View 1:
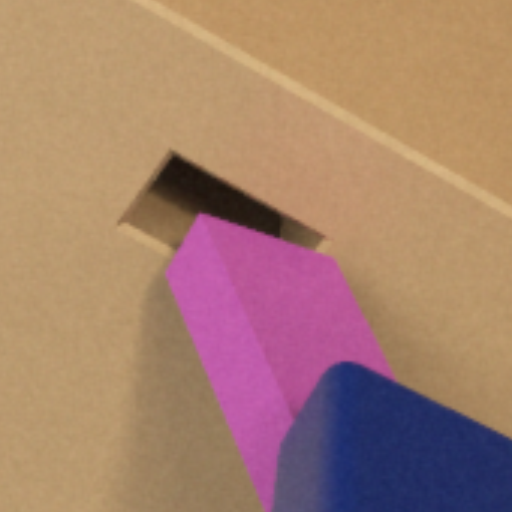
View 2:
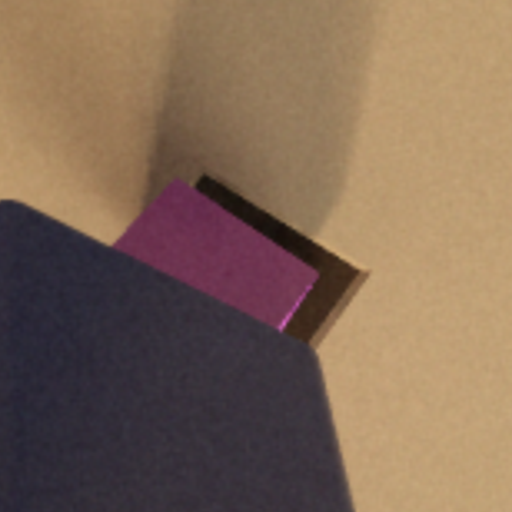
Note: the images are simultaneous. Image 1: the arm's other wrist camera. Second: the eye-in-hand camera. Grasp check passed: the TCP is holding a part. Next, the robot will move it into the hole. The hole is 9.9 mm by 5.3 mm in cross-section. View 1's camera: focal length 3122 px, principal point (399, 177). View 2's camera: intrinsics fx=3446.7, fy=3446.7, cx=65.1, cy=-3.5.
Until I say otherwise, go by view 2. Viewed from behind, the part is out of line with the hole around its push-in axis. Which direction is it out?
Counterclockwise
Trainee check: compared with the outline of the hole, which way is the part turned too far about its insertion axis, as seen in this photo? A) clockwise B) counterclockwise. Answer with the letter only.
B
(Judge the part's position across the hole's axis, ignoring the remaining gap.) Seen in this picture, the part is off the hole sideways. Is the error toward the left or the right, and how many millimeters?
Toward the left, 1 mm
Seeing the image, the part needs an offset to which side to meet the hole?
The right
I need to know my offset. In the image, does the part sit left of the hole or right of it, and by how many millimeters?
Left of it, 1 mm
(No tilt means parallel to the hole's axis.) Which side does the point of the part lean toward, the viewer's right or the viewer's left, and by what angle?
The viewer's right, 17°
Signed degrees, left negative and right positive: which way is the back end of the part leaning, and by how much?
-17°
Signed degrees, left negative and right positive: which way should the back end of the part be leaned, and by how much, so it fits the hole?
+17°
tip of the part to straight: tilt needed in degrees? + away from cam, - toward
-6°
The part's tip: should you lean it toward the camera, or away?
toward
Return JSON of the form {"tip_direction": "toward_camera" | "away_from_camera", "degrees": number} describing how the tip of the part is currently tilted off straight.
{"tip_direction": "away_from_camera", "degrees": 6}
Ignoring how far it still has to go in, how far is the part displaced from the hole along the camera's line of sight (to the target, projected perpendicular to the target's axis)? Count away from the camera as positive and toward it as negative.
-1 mm
